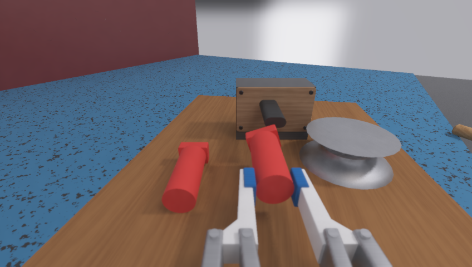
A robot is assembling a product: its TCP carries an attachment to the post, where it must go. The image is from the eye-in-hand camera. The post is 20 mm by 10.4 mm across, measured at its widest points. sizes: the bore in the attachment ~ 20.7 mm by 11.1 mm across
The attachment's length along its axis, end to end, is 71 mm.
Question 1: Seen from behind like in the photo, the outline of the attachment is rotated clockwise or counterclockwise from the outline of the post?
counterclockwise

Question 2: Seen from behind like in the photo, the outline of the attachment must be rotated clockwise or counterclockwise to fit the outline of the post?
clockwise

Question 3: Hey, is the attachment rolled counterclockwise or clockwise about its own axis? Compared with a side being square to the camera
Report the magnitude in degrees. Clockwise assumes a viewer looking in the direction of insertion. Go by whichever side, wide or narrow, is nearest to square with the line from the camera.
4° counterclockwise

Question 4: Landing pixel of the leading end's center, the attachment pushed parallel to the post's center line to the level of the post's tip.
x=262, y=135

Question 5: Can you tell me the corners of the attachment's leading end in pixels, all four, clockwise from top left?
x=245, y=132, x=274, y=123, x=279, y=140, x=250, y=149

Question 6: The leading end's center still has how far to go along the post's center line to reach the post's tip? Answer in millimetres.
2.5 mm

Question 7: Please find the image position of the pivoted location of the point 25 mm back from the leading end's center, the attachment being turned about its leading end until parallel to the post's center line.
x=265, y=151

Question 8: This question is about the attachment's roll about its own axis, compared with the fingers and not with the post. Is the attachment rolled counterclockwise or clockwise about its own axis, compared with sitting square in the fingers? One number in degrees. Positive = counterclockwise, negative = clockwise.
19

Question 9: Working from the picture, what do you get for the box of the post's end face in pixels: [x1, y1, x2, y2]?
[264, 117, 286, 127]

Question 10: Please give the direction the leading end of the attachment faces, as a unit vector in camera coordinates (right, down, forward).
[0.00, -0.46, 0.89]

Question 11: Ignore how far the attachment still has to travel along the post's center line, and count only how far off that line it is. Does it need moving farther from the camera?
No.

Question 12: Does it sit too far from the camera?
Yes.

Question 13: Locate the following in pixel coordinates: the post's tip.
x=275, y=122

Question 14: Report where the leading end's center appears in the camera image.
x=262, y=136
